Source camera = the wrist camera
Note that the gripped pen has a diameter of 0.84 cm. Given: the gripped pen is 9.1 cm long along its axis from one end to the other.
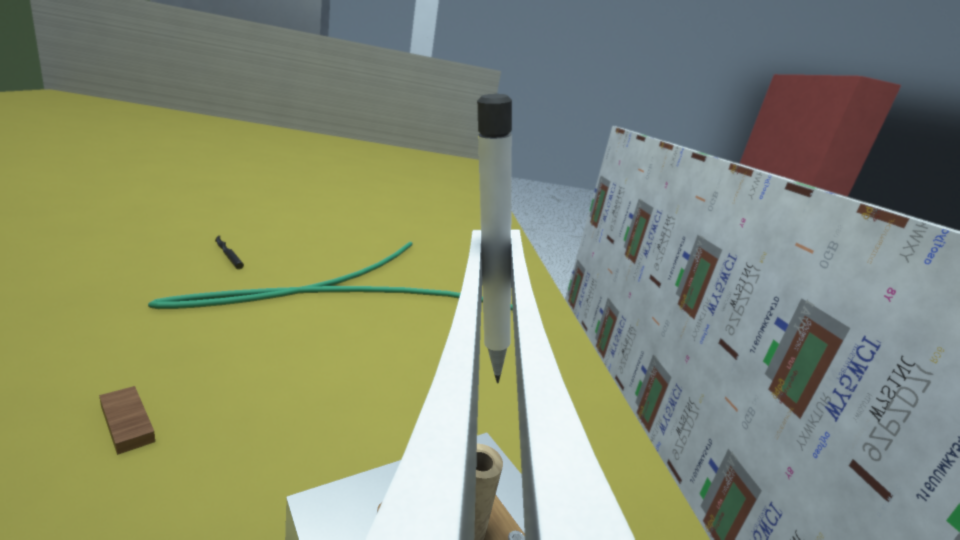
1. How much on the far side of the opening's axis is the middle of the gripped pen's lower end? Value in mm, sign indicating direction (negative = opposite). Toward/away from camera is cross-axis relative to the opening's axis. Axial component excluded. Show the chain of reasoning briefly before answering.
Bottom at (497, 382), opening at (480, 460)
Gap along the axis ≈ 31.1 mm
Pushed straight in, it lands at (481, 453)
Its miss has a component of 6.5 px farther from the camera
Scale that way ≈ 2.06 px/mm
Offset = 6.5 / 2.06 = 3.2 mm
So: 3.2
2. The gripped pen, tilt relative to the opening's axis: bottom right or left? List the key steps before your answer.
Bottom at (497, 382)
50 mm back along its center line: (496, 249)
If it were straight, that would be at (530, 243)
The difference has a component of 30.8 px left
At about 3.47 px/mm, that's 30.8 / 3.47 = 8.9 mm
Its rear end leans asin(8.9 / 50) = 10° that way, so its bottom points right
So: Right
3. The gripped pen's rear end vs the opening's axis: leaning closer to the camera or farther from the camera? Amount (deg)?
9 deg closer
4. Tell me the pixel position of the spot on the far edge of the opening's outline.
(482, 451)
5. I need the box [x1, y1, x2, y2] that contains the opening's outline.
[468, 450, 493, 470]
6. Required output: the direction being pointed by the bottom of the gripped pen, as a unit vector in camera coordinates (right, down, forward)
[0.03, 0.87, 0.49]
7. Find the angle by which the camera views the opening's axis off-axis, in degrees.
47
